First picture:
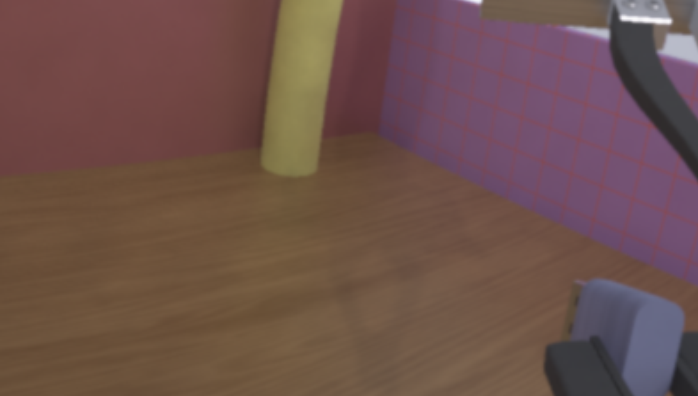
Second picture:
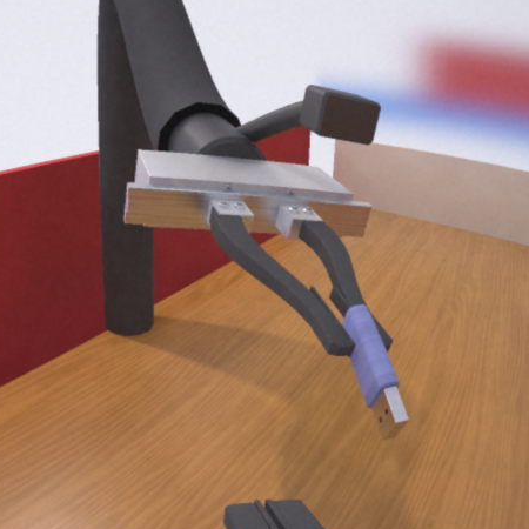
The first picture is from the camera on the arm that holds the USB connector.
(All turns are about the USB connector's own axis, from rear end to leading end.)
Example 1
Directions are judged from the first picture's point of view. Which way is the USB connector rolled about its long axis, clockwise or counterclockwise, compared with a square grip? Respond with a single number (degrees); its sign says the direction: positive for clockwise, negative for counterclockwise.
11
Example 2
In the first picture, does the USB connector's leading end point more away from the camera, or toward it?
Away
